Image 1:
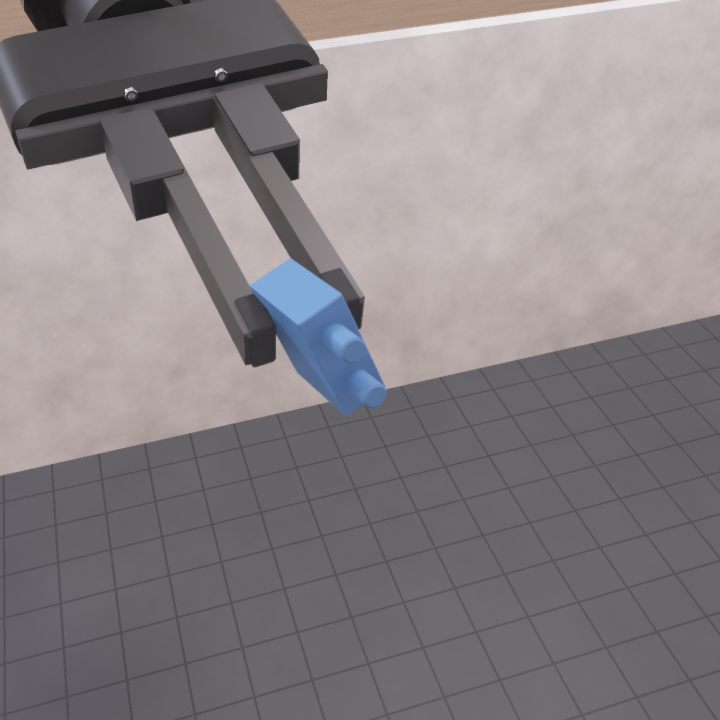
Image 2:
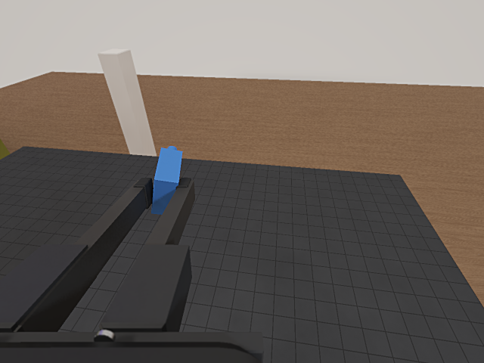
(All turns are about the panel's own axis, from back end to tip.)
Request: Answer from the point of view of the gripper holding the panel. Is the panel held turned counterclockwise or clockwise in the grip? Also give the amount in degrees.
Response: clockwise, 16.8 degrees

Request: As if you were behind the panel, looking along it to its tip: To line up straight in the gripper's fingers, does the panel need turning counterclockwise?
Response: yes
